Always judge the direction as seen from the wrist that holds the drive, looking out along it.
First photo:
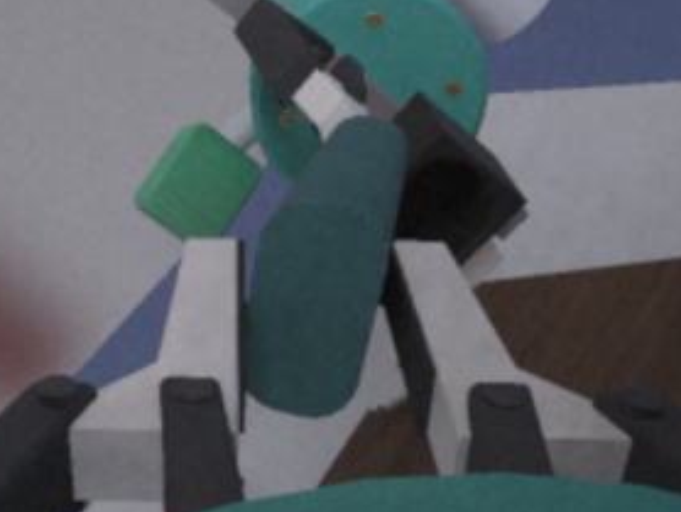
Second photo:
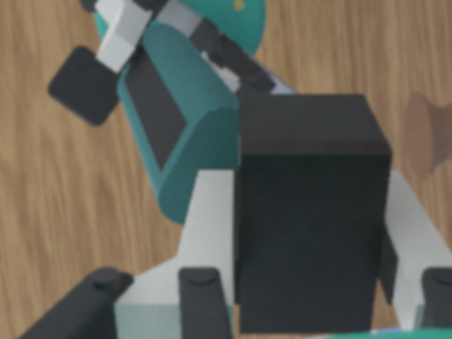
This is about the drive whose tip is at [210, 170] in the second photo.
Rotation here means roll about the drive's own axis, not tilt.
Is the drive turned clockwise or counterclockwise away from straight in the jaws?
Clockwise
